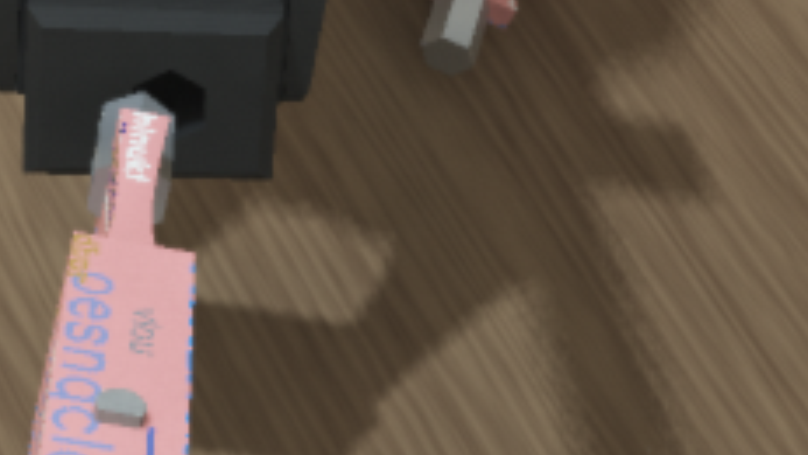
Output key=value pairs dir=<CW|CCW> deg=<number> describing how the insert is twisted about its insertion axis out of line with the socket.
dir=CW deg=9
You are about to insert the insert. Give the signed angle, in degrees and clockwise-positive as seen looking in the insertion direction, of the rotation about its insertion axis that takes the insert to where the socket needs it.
-9°
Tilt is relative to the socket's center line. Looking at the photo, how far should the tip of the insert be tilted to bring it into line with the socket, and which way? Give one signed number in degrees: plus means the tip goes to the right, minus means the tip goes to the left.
-2°
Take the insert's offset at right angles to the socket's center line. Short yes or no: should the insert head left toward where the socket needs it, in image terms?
No
